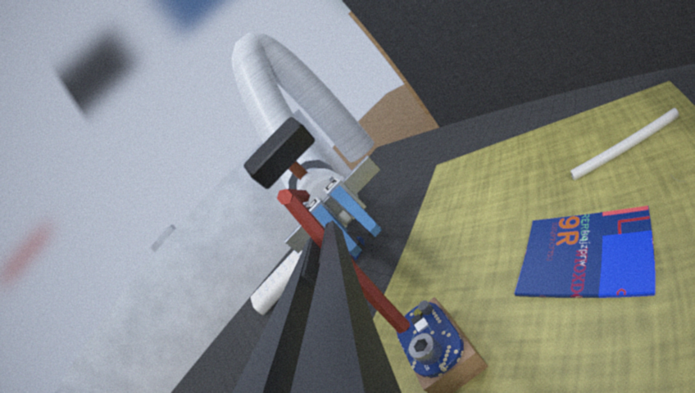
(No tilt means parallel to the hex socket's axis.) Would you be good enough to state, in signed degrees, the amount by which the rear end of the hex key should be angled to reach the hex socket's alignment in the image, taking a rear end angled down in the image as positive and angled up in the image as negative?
+5°

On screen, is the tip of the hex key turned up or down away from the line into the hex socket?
down

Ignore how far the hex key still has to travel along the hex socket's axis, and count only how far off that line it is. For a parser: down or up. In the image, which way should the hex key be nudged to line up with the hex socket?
down

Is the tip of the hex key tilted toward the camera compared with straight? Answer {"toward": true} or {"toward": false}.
{"toward": true}

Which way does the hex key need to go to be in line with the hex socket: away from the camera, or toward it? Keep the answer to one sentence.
It needs to go toward the camera.

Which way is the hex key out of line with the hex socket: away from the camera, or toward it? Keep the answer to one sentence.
It is out of line away from the camera.

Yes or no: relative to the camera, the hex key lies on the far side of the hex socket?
Yes
